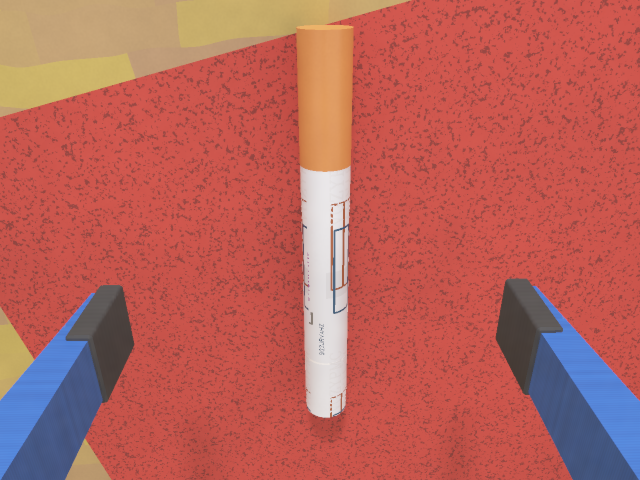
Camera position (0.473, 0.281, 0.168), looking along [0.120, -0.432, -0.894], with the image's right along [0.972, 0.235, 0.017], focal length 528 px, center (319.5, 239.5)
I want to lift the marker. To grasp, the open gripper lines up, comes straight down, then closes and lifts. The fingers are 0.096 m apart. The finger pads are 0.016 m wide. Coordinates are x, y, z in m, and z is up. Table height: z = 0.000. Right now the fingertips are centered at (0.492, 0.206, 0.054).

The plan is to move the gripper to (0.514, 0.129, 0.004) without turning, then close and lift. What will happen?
It's held firmly, and lifts cleanly.
